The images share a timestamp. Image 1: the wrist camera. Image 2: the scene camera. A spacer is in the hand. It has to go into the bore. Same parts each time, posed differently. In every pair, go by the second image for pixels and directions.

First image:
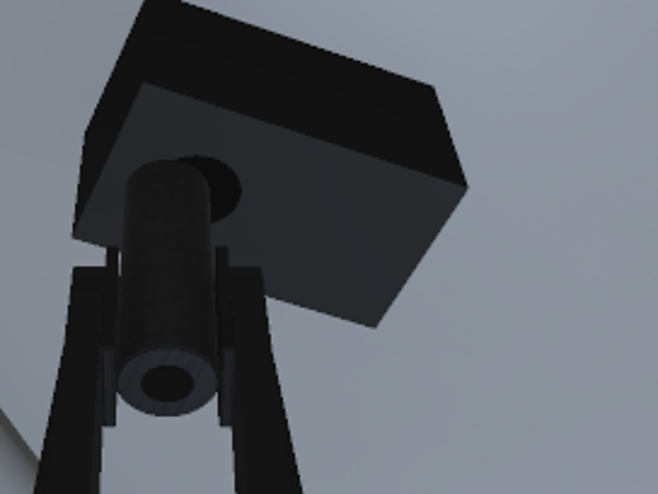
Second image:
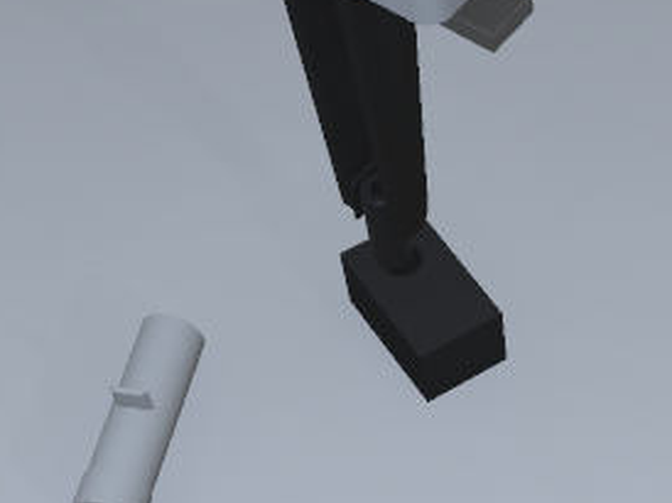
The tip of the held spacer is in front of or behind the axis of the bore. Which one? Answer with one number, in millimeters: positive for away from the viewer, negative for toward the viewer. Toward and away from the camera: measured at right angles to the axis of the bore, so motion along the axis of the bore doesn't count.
3
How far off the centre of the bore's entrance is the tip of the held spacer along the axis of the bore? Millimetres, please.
0 mm

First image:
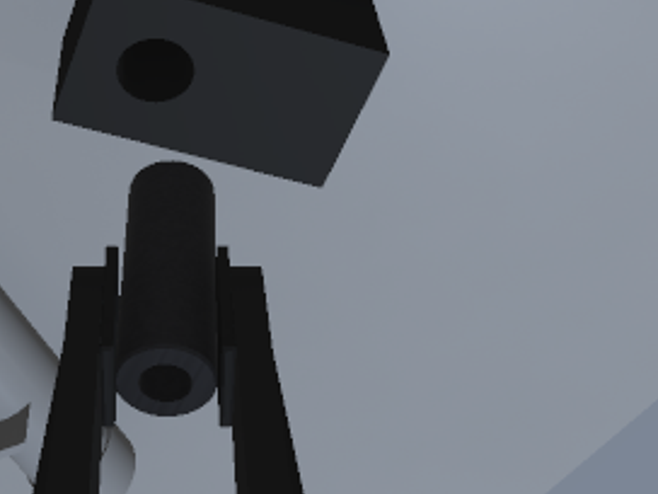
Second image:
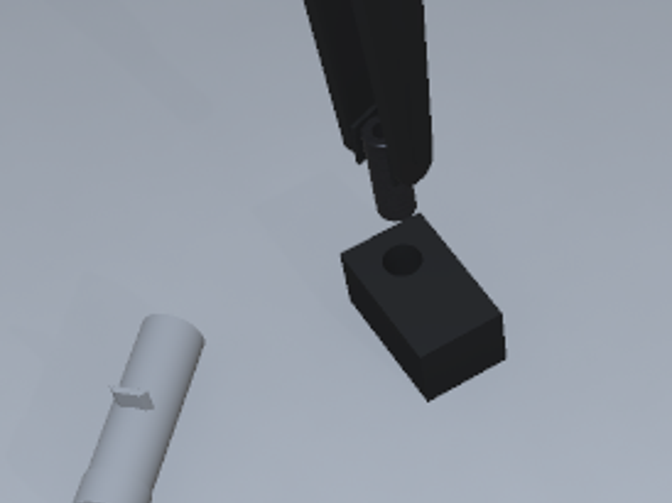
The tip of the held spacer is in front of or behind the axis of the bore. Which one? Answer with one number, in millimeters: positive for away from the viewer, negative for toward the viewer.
-2
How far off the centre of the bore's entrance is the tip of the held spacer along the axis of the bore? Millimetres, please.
27 mm

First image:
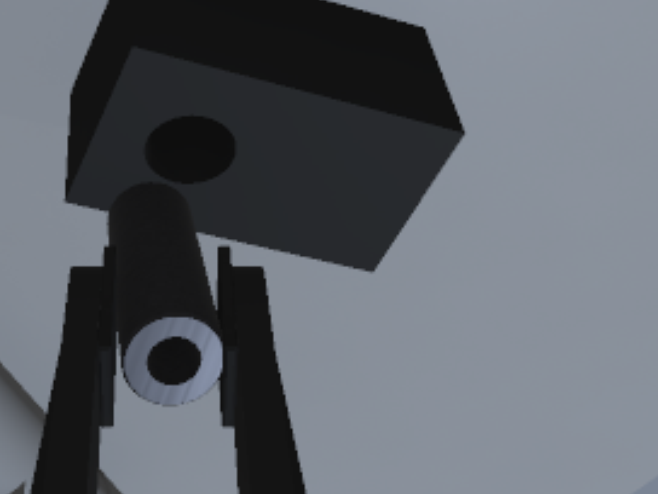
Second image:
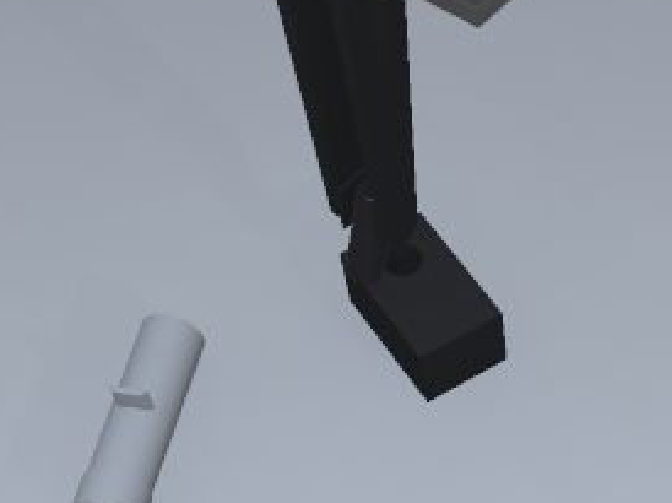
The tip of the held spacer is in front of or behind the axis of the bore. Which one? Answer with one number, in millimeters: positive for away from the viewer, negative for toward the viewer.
-3
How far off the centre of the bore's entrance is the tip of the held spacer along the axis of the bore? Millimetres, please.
2 mm

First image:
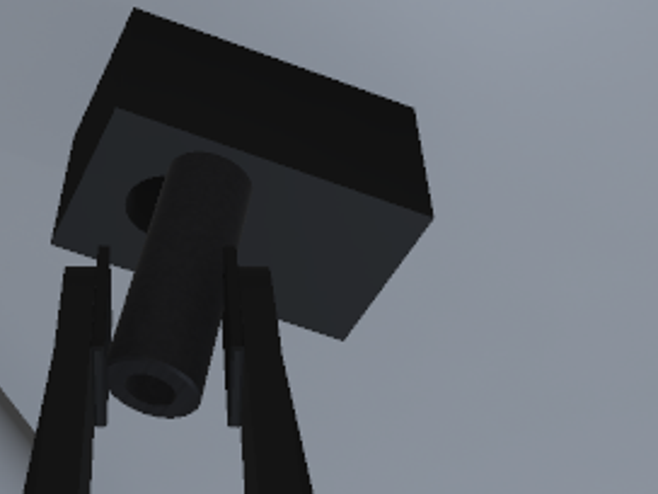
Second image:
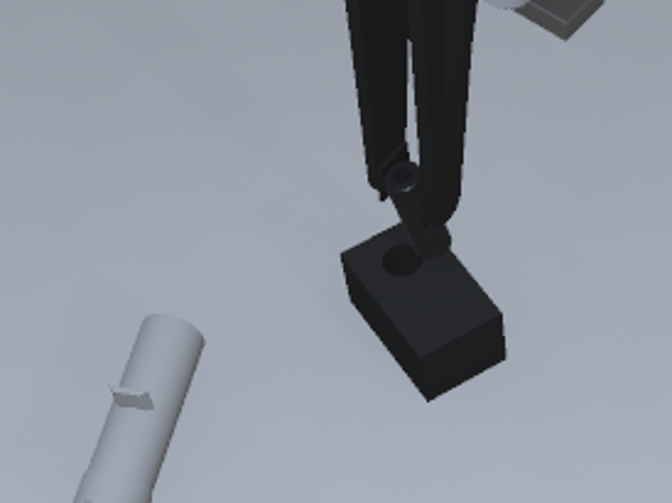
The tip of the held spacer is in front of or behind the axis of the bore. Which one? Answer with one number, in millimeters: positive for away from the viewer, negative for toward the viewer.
2
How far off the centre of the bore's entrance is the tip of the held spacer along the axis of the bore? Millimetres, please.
3 mm

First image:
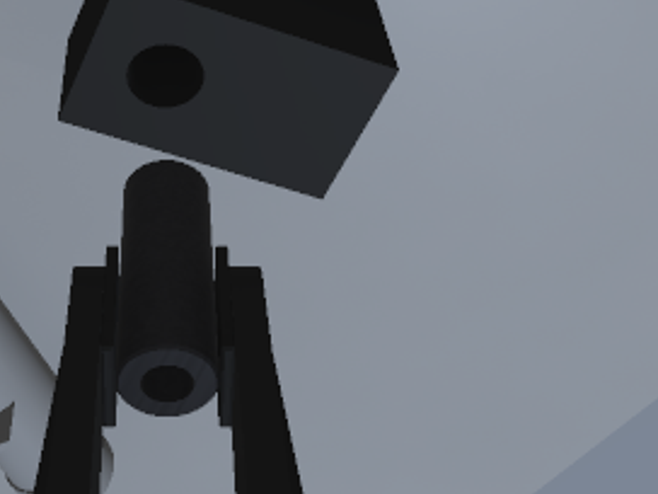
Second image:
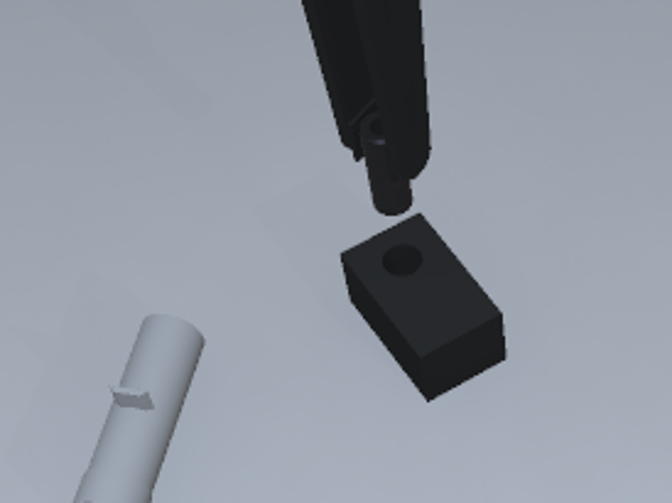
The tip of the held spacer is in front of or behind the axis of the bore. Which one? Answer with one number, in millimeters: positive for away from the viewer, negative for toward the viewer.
0
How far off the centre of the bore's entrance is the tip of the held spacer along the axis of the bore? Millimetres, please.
27 mm

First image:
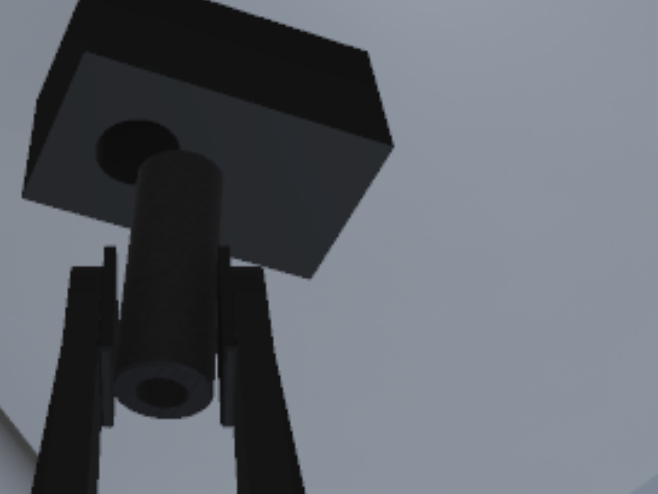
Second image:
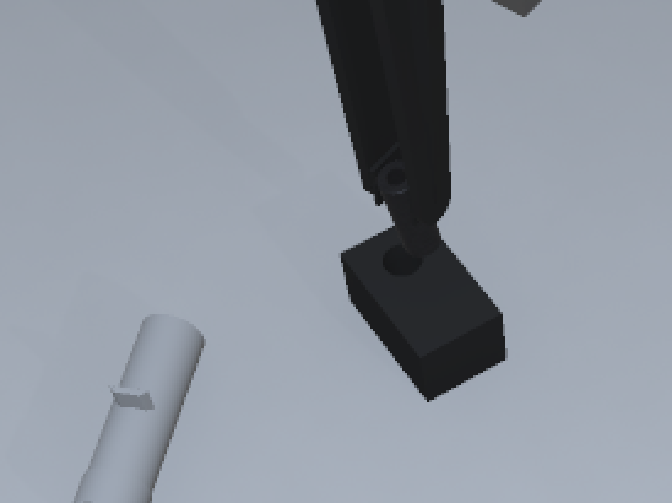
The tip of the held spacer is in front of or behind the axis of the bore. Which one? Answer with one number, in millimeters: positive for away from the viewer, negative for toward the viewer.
-2
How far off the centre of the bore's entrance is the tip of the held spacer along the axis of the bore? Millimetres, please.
9 mm
